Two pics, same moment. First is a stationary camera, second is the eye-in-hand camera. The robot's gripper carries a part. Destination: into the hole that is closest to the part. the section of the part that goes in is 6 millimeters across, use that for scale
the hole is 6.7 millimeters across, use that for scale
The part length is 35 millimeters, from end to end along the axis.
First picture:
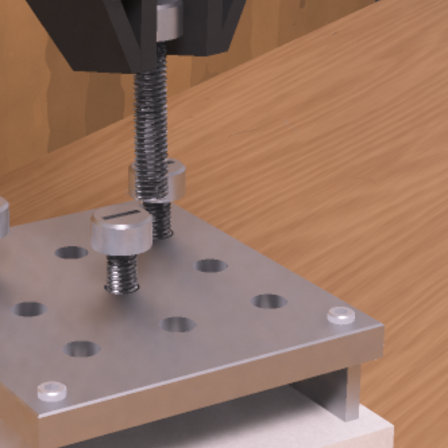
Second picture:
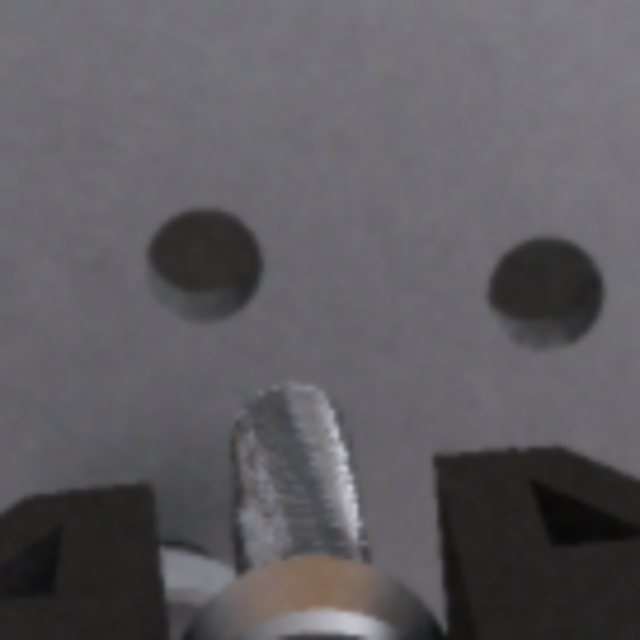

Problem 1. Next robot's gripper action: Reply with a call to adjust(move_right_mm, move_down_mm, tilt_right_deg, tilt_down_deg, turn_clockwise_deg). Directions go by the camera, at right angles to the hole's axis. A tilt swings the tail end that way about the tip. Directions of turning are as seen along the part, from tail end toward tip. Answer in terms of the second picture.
adjust(-3.7, -2.7, 1, -3, 0)
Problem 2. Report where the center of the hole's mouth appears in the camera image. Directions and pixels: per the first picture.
(177, 324)
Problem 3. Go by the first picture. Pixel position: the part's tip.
(151, 197)
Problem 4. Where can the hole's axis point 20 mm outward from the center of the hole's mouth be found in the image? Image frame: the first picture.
(177, 221)
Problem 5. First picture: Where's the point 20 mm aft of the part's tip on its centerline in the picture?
(149, 85)
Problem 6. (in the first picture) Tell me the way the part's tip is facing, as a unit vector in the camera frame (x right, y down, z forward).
[0.04, 0.94, 0.34]
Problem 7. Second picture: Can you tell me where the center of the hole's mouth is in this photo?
(204, 265)
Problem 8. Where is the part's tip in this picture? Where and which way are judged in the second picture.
(290, 439)
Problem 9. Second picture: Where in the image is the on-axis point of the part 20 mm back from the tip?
(305, 602)
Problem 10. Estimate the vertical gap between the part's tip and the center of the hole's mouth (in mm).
24.5 mm
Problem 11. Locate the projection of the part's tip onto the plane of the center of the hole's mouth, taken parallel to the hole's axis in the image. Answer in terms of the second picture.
(268, 310)
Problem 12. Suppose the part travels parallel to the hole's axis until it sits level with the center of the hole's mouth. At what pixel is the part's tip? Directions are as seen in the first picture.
(151, 324)
